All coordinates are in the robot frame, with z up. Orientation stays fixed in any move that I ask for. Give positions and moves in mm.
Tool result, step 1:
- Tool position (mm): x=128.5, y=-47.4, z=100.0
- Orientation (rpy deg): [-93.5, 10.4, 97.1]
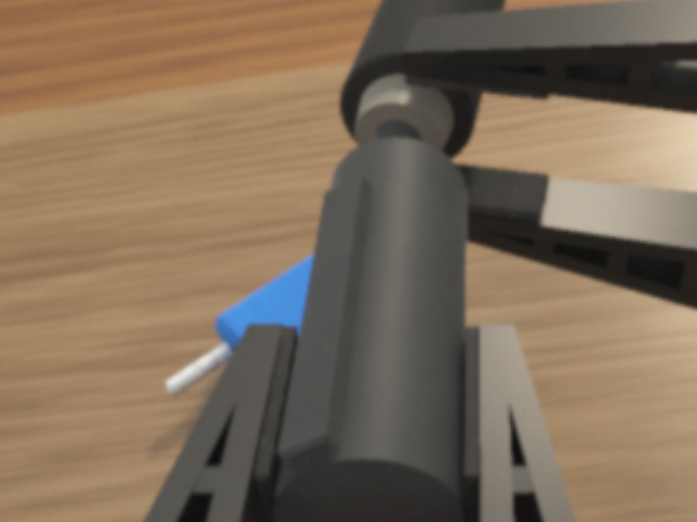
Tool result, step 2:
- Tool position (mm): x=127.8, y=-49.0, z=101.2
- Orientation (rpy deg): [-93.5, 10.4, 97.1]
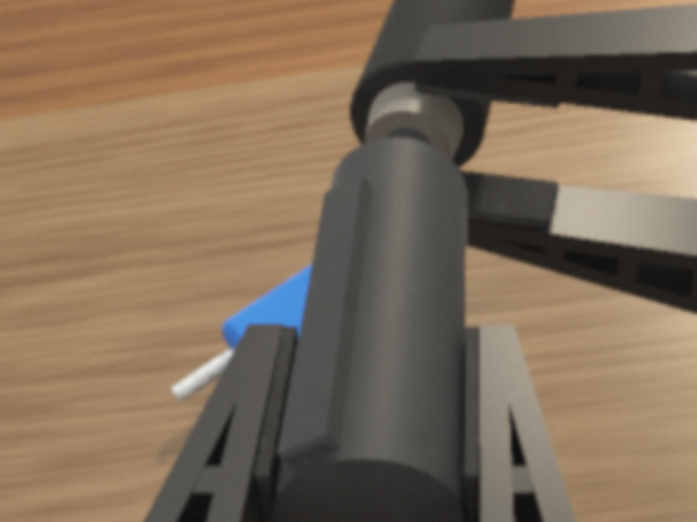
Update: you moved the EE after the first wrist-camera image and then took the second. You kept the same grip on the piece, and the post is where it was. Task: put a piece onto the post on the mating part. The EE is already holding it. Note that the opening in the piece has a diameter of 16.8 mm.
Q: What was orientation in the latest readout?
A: [-93.5, 10.4, 97.1]

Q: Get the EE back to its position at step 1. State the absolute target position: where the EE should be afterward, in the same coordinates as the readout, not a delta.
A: x=128.5, y=-47.4, z=100.0
